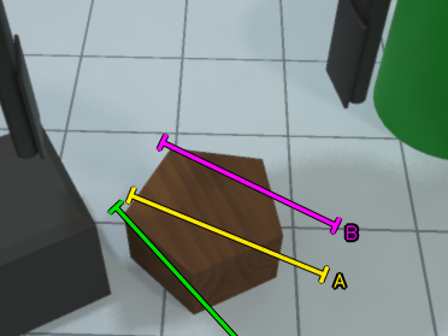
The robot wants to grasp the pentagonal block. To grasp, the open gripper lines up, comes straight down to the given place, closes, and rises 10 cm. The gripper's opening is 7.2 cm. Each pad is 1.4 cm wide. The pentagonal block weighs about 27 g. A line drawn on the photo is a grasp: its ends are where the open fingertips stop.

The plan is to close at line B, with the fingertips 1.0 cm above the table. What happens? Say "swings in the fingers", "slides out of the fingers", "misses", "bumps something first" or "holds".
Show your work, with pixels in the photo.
Open fingertips: (162, 142) and (335, 225)
Way in: clear.
The fingers overlap it by 1.6 cm from their tips.
They meet a corner or a slope.
That's too steep for friction to hold.
Answer: slides out of the fingers
